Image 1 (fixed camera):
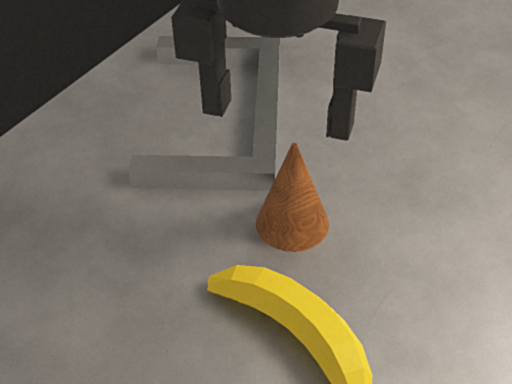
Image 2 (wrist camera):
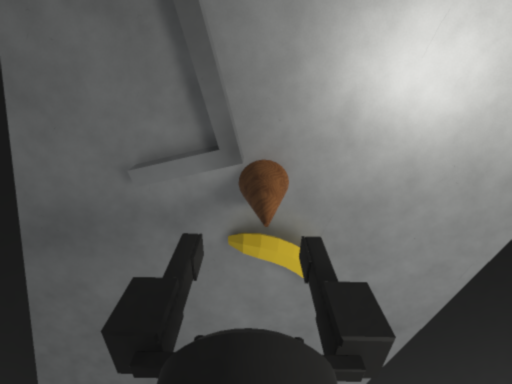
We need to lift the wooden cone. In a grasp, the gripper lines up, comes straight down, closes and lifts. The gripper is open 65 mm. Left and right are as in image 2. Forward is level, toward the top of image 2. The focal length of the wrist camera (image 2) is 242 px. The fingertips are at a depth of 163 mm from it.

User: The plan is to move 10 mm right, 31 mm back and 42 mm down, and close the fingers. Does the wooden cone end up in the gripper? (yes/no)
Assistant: no

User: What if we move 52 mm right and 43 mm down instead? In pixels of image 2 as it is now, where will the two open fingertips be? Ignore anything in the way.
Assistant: [276, 210] and [354, 212]

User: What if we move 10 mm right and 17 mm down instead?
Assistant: [220, 229] and [309, 231]

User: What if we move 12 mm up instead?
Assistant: [199, 255] and [302, 258]

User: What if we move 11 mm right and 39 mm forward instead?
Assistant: [215, 192] and [323, 195]

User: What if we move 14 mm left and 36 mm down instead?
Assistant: [195, 215] and [275, 217]

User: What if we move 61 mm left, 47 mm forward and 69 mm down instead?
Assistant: [141, 146] and [219, 149]

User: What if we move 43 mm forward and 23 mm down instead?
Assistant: [203, 172] and [299, 174]

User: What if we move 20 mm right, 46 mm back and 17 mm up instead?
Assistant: [233, 313] and [326, 315]
